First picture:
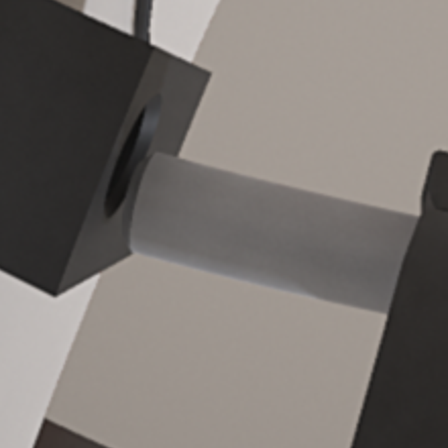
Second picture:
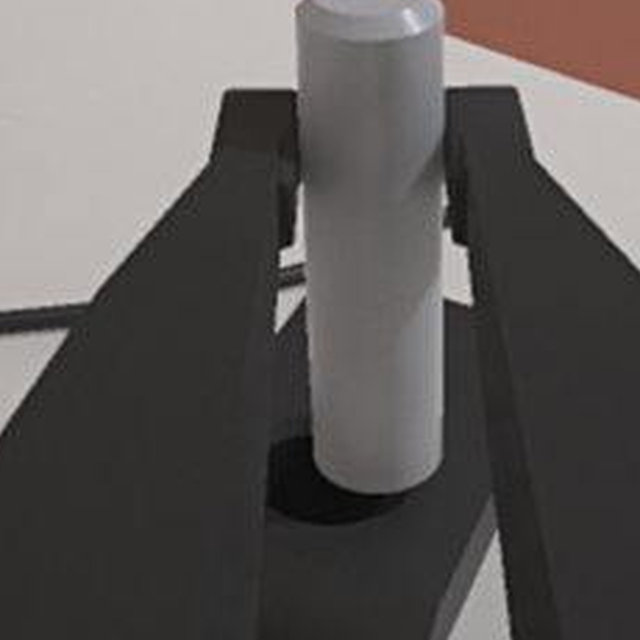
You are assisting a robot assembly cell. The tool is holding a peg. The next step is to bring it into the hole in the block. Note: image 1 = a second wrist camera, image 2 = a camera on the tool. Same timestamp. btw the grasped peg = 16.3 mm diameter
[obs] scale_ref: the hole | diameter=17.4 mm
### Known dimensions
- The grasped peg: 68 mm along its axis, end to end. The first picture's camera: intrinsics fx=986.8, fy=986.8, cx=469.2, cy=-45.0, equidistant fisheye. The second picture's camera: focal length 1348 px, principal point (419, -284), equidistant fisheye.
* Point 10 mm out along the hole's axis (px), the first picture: (192, 182)
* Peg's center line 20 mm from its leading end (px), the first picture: (256, 231)
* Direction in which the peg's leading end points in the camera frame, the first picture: [-0.97, -0.24, -0.08]
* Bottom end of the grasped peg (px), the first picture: (133, 199)
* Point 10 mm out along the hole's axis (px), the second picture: (331, 415)
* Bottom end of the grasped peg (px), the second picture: (378, 462)
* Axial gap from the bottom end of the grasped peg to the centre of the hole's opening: 2.0 mm
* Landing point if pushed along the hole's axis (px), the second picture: (376, 472)
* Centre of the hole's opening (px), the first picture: (133, 156)
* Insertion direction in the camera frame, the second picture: [-0.15, 0.96, 0.22]
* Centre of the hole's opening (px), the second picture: (322, 468)
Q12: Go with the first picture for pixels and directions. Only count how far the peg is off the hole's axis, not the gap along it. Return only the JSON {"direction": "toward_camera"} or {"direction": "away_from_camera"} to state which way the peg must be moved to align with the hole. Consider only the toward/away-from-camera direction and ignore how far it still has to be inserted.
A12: {"direction": "toward_camera"}
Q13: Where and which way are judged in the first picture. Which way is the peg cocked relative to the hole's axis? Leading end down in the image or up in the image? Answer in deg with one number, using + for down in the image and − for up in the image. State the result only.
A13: 9
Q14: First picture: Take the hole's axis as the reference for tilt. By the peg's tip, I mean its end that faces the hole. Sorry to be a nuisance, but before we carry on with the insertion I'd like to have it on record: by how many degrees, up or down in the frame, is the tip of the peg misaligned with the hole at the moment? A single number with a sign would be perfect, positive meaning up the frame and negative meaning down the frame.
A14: -9°
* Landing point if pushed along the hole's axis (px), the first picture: (121, 193)
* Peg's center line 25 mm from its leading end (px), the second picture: (374, 312)
